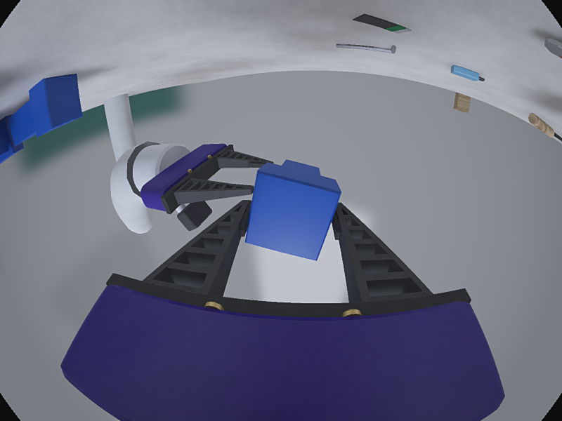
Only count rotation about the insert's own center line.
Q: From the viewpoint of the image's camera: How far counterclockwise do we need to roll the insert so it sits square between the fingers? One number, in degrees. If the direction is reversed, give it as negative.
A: 13
